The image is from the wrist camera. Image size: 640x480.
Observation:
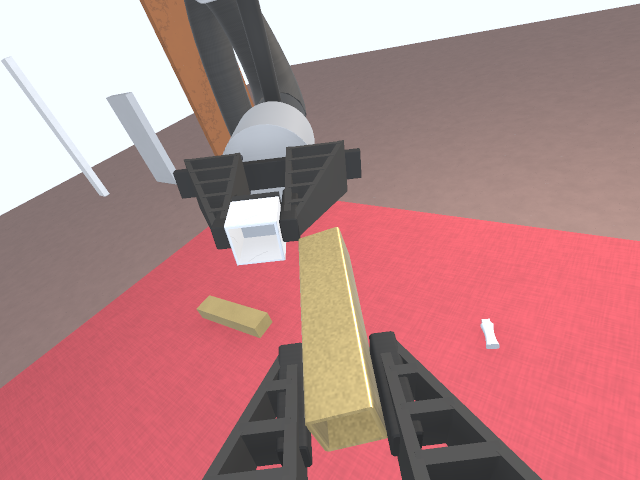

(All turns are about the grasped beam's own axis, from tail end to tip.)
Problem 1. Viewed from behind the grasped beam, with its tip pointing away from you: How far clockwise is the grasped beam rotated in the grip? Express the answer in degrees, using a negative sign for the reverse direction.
-13
